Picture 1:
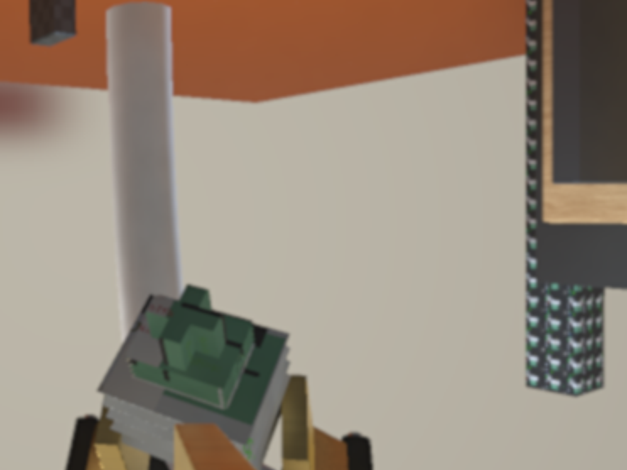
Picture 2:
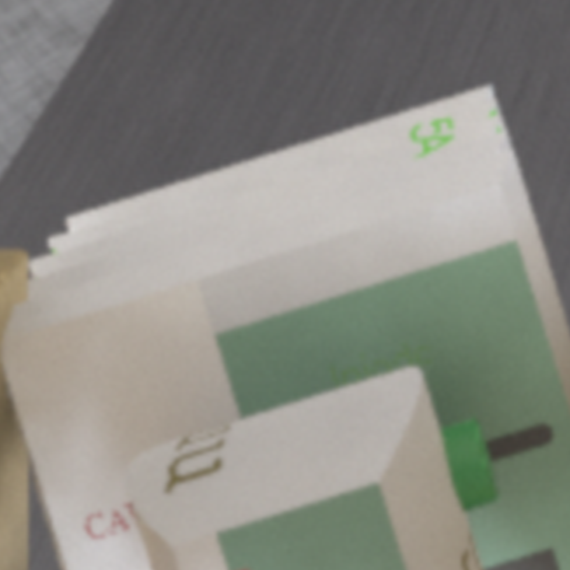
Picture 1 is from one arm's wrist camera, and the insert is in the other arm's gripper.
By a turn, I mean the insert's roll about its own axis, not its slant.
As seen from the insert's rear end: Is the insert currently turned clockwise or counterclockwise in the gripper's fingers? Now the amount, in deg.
counterclockwise, 17°
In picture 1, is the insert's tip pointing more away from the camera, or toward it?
toward
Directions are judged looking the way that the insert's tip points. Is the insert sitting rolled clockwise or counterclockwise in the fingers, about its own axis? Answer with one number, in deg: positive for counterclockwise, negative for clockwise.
17
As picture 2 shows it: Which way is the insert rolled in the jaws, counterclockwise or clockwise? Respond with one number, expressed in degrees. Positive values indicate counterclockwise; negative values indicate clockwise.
17
